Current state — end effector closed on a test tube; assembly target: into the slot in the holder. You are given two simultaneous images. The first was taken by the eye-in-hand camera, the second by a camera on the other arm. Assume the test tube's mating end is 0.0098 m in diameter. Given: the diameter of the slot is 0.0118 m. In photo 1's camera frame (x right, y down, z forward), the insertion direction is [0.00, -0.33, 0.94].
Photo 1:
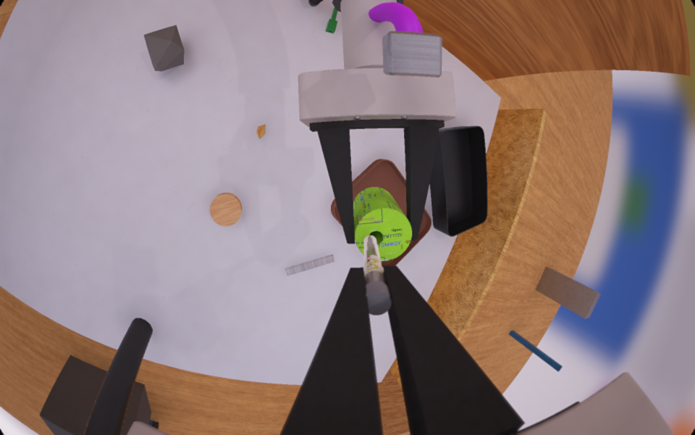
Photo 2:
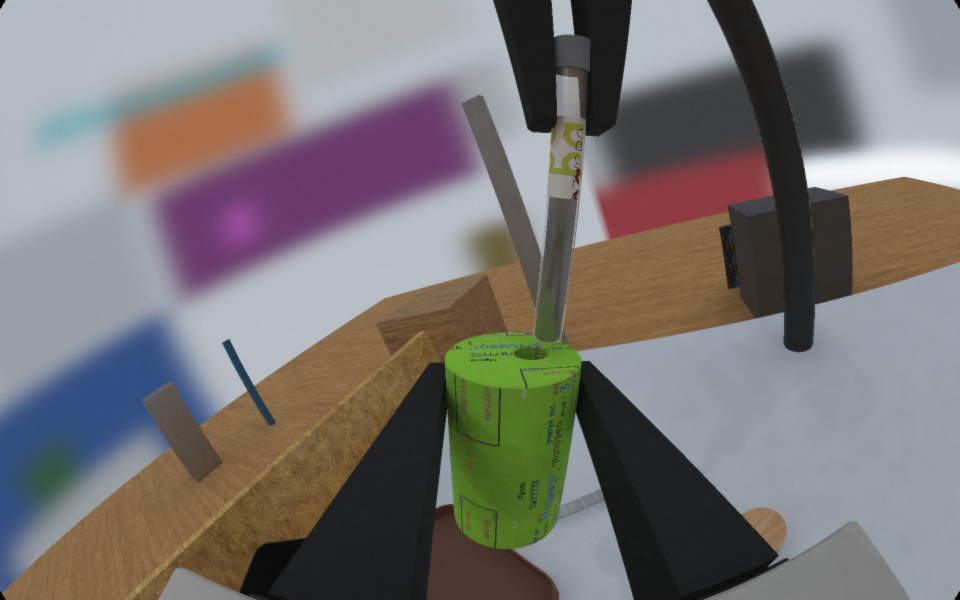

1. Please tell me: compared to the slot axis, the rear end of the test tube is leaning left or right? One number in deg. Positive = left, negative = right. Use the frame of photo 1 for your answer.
+1
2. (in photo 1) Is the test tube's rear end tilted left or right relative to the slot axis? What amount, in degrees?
left, 1°
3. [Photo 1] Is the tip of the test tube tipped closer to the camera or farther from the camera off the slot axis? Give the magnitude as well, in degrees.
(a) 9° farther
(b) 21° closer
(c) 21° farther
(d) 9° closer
a
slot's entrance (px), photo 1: (375, 238)
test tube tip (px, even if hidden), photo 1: (370, 241)
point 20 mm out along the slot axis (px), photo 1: (378, 249)
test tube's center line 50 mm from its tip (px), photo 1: (372, 264)
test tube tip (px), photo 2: (546, 338)
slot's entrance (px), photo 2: (531, 352)
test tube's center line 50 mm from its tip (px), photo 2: (564, 186)
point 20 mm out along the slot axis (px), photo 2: (533, 294)
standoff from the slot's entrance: 5 mm
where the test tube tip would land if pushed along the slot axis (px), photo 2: (545, 351)
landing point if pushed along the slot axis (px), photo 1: (369, 238)
